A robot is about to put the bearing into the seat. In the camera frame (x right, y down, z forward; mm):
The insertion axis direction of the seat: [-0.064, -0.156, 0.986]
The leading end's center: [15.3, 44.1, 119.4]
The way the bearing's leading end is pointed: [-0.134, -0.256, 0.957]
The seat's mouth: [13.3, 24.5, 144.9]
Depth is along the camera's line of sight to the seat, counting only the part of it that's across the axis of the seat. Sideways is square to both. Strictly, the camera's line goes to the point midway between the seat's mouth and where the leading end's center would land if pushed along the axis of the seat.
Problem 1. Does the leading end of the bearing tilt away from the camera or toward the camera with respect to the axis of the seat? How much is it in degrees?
Toward, 7 degrees
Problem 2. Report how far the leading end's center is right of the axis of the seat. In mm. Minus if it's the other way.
-5.7
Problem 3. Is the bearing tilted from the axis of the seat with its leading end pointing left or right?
Left
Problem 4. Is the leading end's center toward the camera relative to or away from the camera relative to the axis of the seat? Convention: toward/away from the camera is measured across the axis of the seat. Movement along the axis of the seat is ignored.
Away
